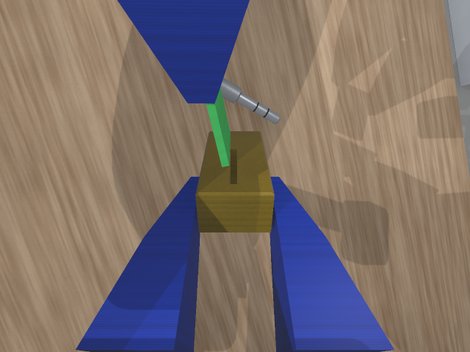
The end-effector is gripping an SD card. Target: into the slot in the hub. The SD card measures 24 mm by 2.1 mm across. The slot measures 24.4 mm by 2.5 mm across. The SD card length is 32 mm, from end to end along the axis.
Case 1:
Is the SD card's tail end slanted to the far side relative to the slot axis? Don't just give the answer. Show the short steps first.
Leading end at (227, 149)
10 mm back along its center line: (220, 119)
If it were straight, that would be at (226, 119)
The difference has a component of 0.5 px to the far side
At about 1.18 px/mm, that's 0.5 / 1.18 = 0.4 mm
Its tail end leans asin(0.4 / 10) = 2° that way, so its leading end points to the near side
Answer: Yes

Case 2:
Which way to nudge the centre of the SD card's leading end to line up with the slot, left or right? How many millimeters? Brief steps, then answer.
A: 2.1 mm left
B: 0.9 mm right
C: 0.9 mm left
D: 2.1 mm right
Leading end at (227, 149), slot at (233, 164)
Gap along the axis ≈ 9.0 mm
Pushed straight in, it lands at (227, 173)
Its miss has a component of 6.2 px left
Scale that way ≈ 2.89 px/mm
Offset = 6.2 / 2.89 = 2.1 mm
Answer: D

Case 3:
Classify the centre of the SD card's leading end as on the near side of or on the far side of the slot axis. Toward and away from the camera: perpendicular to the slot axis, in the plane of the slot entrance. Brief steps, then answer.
Leading end at (227, 149), slot at (233, 164)
Gap along the axis ≈ 9.0 mm
Pushed straight in, it lands at (227, 173)
Its miss has a component of 8.2 px to the near side
Scale that way ≈ 1.47 px/mm
Offset = 8.2 / 1.47 = 5.6 mm
Answer: Near side

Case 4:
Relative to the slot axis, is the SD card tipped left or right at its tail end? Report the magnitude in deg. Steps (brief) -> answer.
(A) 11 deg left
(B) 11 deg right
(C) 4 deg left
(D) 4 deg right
Leading end at (227, 149)
10 mm back along its center line: (220, 119)
If it were straight, that would be at (226, 119)
The difference has a component of 6.4 px left
At about 3.34 px/mm, that's 6.4 / 3.34 = 1.9 mm
Its tail end leans asin(1.9 / 10) = 11° that way, so its leading end points right
Answer: A
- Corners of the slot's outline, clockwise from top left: (230, 149), (236, 149), (237, 184), (229, 184)
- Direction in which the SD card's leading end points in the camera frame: [0.19, 0.85, 0.49]
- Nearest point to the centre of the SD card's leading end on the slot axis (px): (233, 141)
